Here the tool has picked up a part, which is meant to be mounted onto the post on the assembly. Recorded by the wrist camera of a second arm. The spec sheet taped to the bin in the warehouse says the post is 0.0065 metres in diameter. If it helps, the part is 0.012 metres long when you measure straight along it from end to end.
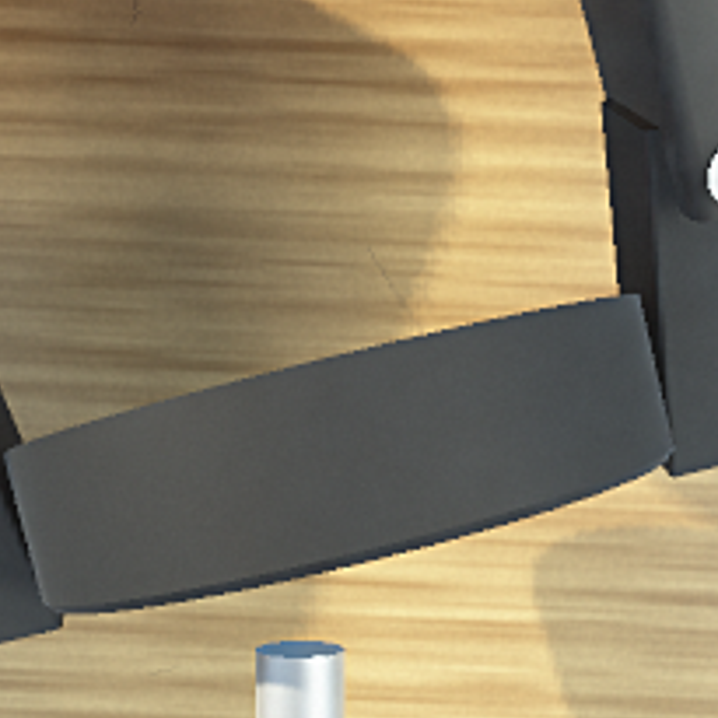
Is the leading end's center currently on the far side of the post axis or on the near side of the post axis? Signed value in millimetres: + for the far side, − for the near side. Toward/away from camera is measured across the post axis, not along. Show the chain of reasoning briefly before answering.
Leading end at [358, 526], post at [300, 649]
Gap along the axis ≈ 8.2 mm
Pushed straight on, it lands at [358, 629]
Its miss has a component of 19.7 px to the far side
Scale that way ≈ 2.43 px/mm
Offset = 19.7 / 2.43 = 8.1 mm
=> 8.1
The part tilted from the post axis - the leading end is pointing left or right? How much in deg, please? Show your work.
Leading end at [358, 526]
10 mm back along its center line: [327, 404]
If it were straight, that would be at [358, 400]
The difference has a component of 30.6 px left
At about 12.7 px/mm, that's 30.6 / 12.7 = 2.4 mm
Its tail end leans asin(2.4 / 10) = 14° that way, so its leading end points right
=> 14° right
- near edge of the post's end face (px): [299, 658]
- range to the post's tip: 8.2 cm
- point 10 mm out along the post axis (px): [300, 511]
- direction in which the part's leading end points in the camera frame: [0.24, 0.97, 0.06]
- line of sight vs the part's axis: 85°
